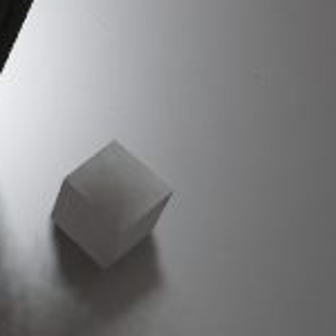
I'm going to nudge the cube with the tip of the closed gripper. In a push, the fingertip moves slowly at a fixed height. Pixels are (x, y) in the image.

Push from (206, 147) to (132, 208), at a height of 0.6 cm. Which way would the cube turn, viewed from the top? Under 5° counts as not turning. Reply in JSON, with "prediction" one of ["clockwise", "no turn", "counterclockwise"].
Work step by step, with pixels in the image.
In the image, it goes mostly left.
The center of mass is at (109, 204). Projected to the push's height, it's at (106, 211).
The push's line passes below the center of mass.
Pushing left, below the center of mass, turns it clockwise.
Answer: {"prediction": "clockwise"}
